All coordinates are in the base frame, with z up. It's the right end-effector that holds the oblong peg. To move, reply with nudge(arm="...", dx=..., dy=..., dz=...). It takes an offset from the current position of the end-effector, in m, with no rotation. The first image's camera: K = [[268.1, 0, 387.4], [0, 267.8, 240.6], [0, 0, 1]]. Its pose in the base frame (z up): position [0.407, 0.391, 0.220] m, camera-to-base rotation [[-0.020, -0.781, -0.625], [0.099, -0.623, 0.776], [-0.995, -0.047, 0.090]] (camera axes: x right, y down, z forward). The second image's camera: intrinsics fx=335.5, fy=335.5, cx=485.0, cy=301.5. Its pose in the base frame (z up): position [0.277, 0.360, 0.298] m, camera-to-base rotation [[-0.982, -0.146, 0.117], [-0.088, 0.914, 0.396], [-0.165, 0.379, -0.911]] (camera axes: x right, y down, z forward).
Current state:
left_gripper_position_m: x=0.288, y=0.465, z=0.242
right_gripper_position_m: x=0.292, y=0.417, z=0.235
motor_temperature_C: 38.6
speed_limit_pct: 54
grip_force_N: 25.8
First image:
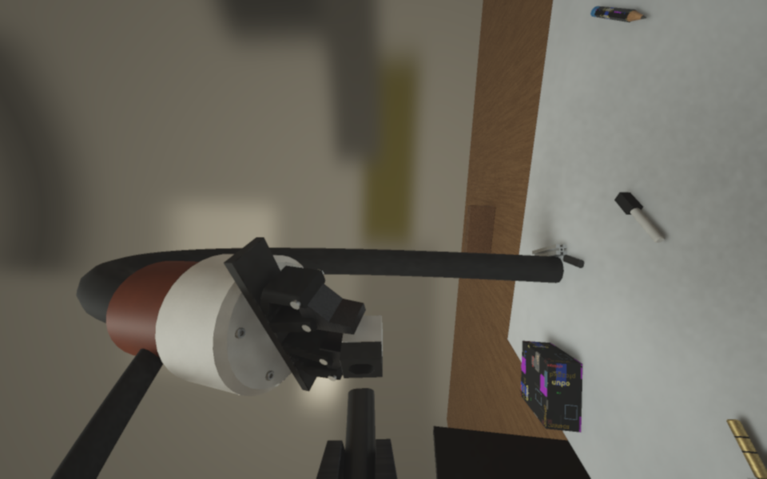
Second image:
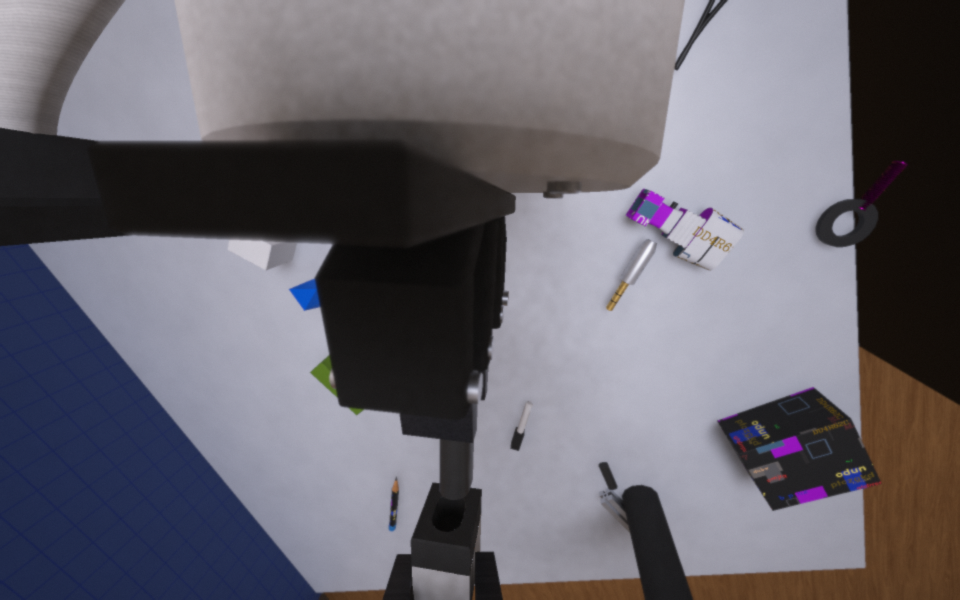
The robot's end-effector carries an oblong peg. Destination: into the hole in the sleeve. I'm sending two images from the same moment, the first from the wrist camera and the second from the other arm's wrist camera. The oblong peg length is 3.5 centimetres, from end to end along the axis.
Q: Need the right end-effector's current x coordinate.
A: 0.292
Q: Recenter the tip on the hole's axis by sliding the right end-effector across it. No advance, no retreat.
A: nudge(arm="right", dx=0.002, dy=0.000, dz=0.000)
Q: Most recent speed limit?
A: 54%
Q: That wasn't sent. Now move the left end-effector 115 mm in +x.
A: nudge(arm="left", dx=0.115, dy=0.000, dz=0.000)
